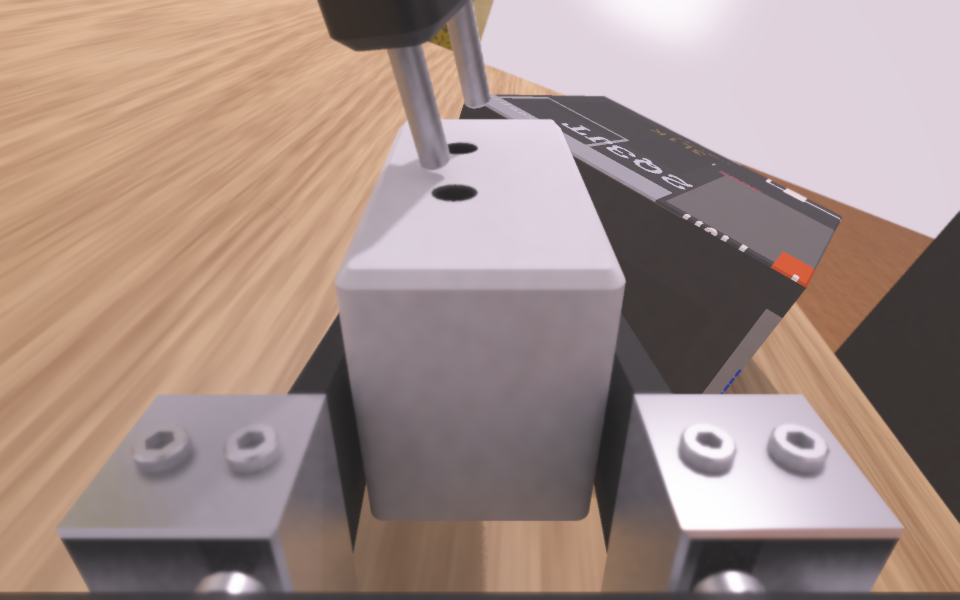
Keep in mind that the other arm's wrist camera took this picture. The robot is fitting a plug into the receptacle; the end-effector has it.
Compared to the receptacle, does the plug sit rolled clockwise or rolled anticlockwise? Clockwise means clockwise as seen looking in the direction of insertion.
Clockwise
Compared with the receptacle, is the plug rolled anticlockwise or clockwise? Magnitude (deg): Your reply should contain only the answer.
19° clockwise
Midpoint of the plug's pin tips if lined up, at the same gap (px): [456, 144]
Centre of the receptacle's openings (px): [456, 168]
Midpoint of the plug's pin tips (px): [458, 131]
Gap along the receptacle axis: 0.004 m
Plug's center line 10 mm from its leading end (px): [443, 66]
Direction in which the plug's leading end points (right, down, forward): [0.19, 0.73, 0.65]
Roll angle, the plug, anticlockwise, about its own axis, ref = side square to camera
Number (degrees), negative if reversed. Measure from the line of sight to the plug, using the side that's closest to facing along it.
-26
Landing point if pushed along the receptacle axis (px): [459, 154]
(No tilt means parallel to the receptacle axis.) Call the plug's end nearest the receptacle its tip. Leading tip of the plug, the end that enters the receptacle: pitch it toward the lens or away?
Toward the lens
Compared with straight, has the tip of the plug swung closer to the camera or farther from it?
farther
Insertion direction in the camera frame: [0.00, 0.85, 0.53]
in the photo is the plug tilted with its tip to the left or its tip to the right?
right
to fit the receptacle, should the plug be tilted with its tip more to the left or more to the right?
left
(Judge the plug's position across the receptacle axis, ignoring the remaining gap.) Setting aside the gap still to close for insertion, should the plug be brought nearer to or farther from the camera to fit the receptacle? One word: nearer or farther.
nearer
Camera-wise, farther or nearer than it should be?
Farther
